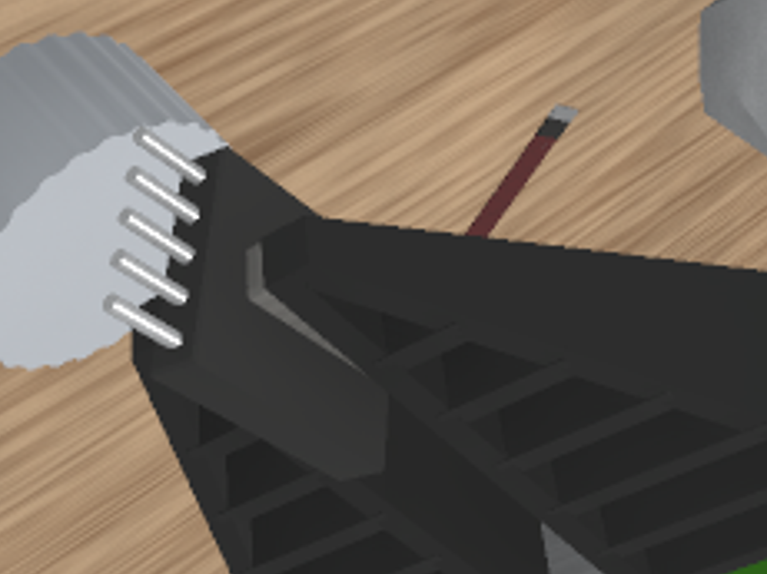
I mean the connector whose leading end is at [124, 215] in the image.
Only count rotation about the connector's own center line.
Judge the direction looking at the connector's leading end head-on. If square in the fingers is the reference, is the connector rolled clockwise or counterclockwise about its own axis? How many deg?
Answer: Clockwise, 11.1 degrees

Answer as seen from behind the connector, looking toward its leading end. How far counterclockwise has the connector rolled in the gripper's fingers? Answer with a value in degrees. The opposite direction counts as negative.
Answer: +11.1
